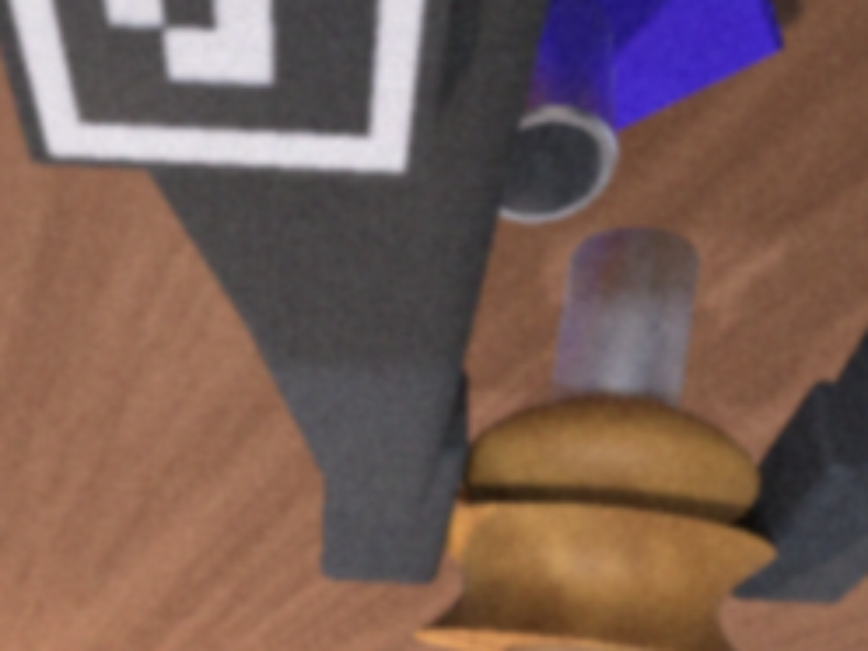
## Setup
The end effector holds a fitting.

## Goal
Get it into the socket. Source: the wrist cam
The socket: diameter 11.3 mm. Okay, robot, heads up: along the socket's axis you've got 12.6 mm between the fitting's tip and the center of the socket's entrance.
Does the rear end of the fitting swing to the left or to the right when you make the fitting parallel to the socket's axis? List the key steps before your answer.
Tip at (633, 256)
30 mm back along its center line: (587, 590)
If it were straight, that would be at (651, 567)
The difference has a component of 62.9 px to the left
At about 12.43 px/mm, that's 62.9 / 12.43 = 5.1 mm
Its rear end leans asin(5.1 / 30) = 10° that way, so its tip points to the right
So: Right
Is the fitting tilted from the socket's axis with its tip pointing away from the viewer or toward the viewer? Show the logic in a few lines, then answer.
If it were straight, the fitting would be seen about 50° from end-on
It's seen about 64° from end-on
Its rear end leans 64 - 50 = 14° away from the viewer, so its tip points toward the viewer
So: Toward
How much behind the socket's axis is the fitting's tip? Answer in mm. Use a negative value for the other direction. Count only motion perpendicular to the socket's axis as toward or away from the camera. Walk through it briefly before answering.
Tip at (633, 256), socket at (542, 171)
Gap along the axis ≈ 12.6 mm
Pushed straight in, it lands at (627, 144)
Its miss has a component of 11.1 px toward the viewer
Scale that way ≈ 8.36 px/mm
Offset = 11.1 / 8.36 = 1.3 mm
So: -1.3
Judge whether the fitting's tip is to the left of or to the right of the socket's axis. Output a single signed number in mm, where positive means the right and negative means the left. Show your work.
Tip at (633, 256), socket at (542, 171)
Gap along the axis ≈ 12.6 mm
Pushed straight in, it lands at (627, 144)
Its miss has a component of 86.5 px to the right
Scale that way ≈ 11.16 px/mm
Offset = 86.5 / 11.16 = 7.8 mm
So: +7.8
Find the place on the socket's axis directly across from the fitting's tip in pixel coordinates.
(545, 280)
